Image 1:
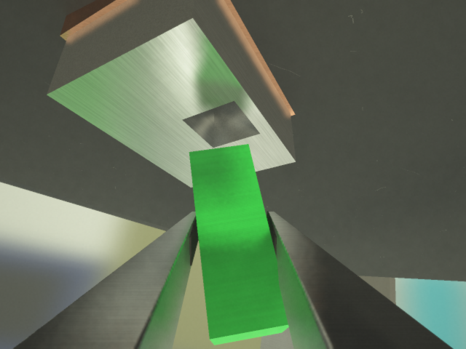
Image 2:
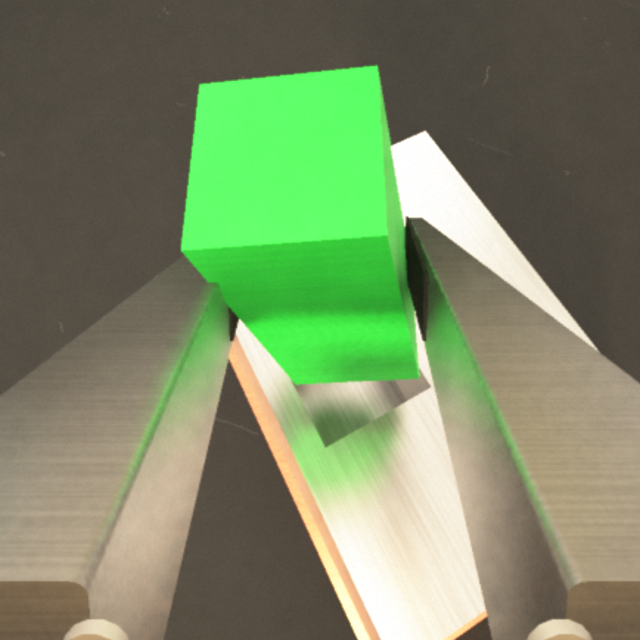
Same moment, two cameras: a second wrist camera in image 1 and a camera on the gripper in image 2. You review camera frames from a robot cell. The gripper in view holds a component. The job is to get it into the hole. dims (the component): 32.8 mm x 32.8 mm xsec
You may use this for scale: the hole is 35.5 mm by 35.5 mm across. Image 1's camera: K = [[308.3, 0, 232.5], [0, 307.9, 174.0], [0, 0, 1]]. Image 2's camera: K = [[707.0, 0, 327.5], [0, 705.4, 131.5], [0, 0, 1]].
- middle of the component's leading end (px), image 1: (220, 164)
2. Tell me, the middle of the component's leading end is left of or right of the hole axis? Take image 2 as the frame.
right
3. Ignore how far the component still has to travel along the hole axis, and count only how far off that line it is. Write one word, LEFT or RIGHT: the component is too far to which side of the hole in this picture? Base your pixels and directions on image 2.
RIGHT
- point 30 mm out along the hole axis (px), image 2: (352, 323)
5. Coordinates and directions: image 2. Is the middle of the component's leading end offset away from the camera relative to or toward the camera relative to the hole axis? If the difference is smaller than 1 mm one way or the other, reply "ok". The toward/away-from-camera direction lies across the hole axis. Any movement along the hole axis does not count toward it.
away
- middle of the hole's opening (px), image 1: (222, 126)
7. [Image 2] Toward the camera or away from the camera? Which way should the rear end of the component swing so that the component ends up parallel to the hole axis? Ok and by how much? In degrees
away, 6 degrees
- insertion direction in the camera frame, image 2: [0.00, 0.61, 0.79]
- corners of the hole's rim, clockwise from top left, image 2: (270, 339), (370, 289), (431, 387), (325, 447)
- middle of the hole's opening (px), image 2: (349, 363)
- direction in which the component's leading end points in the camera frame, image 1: [-0.16, -0.83, 0.53]
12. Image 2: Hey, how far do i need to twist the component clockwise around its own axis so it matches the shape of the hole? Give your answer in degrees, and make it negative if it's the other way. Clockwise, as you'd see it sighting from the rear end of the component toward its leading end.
-28
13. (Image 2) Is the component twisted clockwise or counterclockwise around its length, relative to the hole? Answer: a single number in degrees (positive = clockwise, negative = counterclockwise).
+28
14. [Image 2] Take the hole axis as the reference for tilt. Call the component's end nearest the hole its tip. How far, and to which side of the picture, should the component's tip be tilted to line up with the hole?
9° to the left
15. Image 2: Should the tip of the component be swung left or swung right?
It should be swung left.
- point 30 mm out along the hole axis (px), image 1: (221, 169)
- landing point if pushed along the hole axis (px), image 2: (352, 353)
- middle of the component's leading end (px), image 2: (355, 320)
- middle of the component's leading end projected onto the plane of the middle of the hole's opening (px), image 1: (221, 129)
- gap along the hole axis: 25.3 mm
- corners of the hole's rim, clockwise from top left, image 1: (182, 119), (234, 100), (260, 133), (213, 147)
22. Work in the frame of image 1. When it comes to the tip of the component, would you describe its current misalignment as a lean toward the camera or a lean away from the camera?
Away
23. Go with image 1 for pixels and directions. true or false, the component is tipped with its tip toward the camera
false
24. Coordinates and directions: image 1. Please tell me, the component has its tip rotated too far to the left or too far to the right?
Too far to the left.
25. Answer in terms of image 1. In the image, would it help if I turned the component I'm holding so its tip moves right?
Yes
